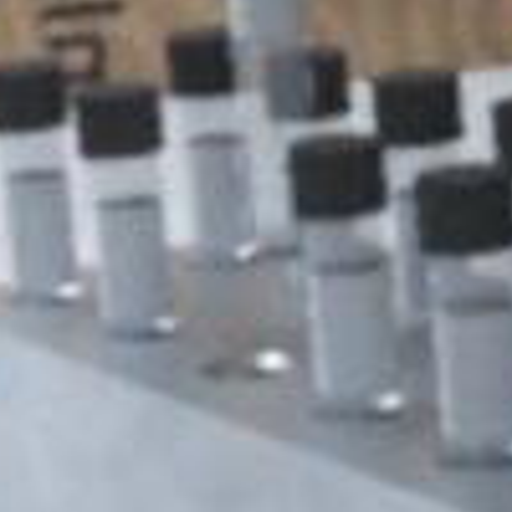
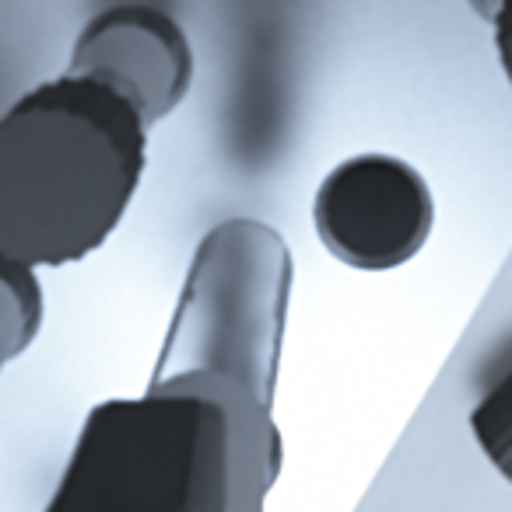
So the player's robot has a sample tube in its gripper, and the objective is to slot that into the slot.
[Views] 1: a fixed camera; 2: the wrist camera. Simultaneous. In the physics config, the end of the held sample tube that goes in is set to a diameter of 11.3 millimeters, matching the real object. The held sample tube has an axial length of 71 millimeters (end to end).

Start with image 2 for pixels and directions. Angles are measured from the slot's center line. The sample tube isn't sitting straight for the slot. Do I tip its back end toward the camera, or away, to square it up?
Away

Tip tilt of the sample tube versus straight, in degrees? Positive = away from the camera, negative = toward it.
+3°

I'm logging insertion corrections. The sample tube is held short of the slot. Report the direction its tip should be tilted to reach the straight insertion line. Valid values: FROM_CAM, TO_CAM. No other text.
TO_CAM

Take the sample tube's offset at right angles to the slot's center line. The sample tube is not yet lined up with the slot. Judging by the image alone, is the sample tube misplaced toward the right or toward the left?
Toward the left

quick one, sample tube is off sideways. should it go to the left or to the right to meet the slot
to the right

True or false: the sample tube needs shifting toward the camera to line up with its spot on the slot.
True

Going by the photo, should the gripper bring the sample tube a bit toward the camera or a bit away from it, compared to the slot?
A bit toward the camera, 1.5 mm.

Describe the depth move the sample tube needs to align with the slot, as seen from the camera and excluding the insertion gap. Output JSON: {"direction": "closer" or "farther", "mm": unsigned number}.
{"direction": "closer", "mm": 1.5}
